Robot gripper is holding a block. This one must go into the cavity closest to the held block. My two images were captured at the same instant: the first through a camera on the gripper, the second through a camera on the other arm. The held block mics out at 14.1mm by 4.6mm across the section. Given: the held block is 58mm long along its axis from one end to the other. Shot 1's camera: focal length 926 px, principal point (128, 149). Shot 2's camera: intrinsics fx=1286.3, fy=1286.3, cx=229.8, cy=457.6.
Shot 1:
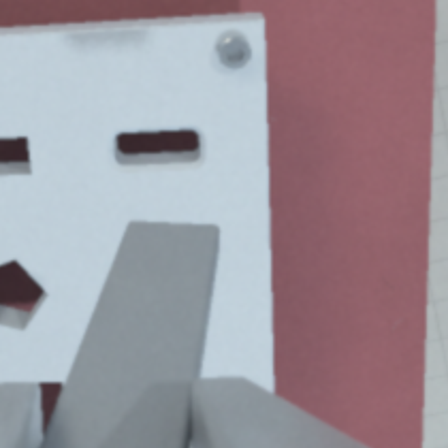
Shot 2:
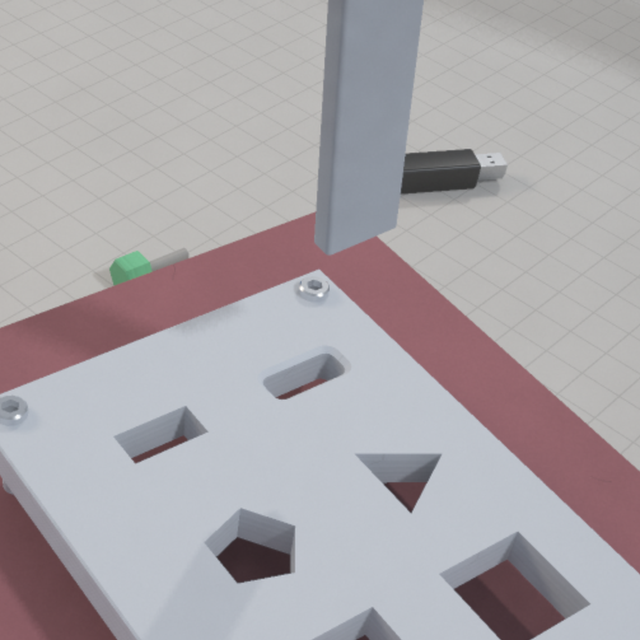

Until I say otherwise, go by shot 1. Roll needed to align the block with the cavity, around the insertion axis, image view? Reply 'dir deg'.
ccw 3.2
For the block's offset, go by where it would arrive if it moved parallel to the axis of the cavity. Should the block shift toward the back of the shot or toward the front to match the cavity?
Toward the front
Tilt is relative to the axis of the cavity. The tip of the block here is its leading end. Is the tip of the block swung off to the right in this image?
Yes.
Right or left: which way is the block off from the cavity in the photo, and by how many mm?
Right, 3.6 mm
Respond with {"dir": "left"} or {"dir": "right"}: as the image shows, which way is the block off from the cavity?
{"dir": "right"}
